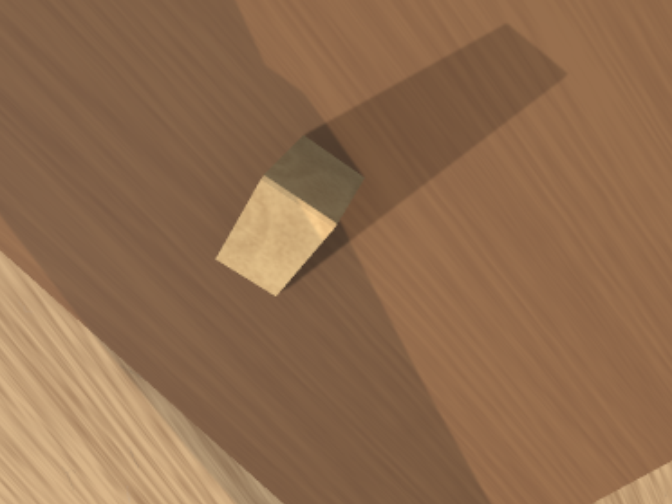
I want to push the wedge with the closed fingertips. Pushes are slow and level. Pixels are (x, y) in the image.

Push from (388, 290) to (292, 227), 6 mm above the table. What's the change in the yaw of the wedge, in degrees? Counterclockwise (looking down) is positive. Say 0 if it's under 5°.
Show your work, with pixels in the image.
In the image, it goes mostly left.
The center of mass is at (291, 215). Projected to the push's height, it's at (299, 204).
The push's line passes below the center of mass.
Pushing left, below the center of mass, turns it clockwise.
Answer: -35
